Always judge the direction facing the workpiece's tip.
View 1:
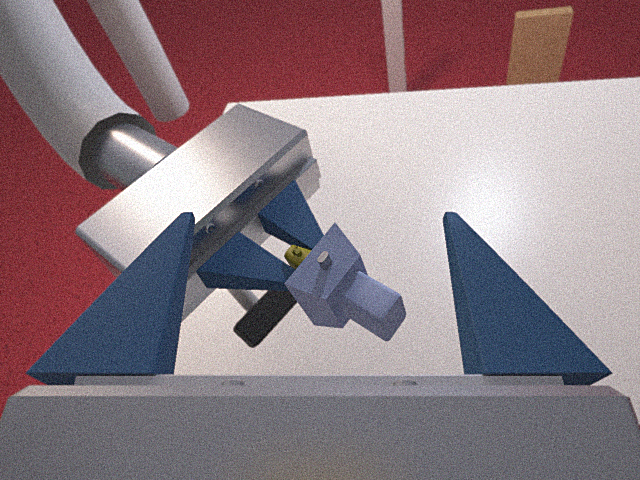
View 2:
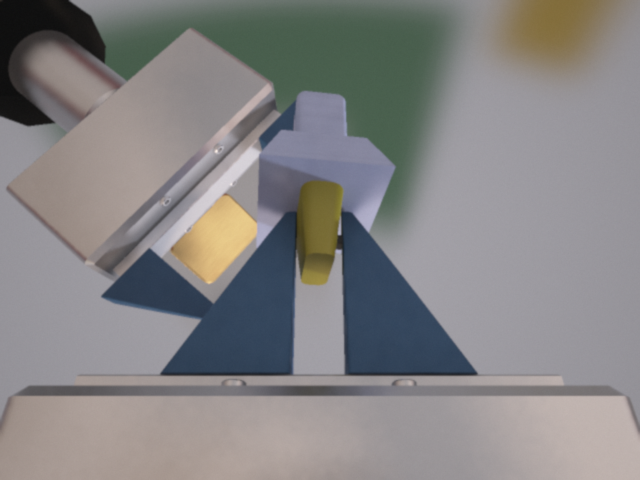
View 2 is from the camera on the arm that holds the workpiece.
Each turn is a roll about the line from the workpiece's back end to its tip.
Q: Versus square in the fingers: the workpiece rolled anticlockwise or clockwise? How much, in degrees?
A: anticlockwise, 8 degrees
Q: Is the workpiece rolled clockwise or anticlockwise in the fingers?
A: anticlockwise
